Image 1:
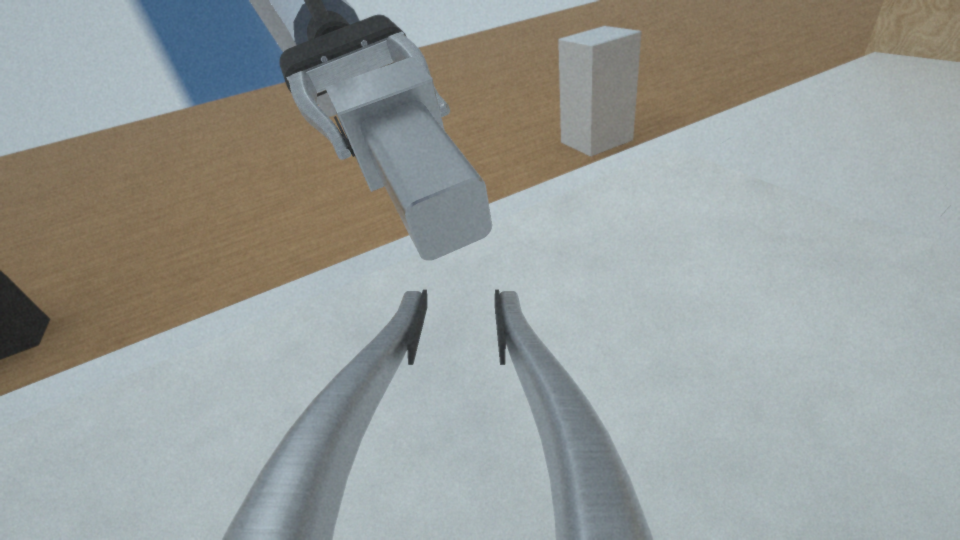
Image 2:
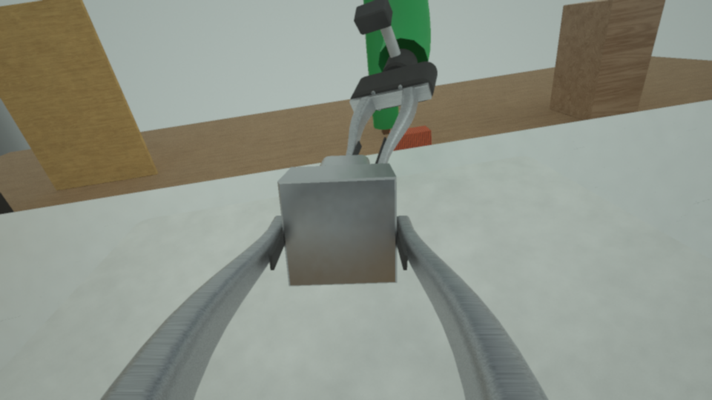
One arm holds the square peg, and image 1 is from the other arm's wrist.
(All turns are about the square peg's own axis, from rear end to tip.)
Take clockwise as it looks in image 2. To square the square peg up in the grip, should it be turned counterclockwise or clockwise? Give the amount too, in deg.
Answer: 2.4 degrees clockwise

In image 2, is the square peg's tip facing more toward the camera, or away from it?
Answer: away
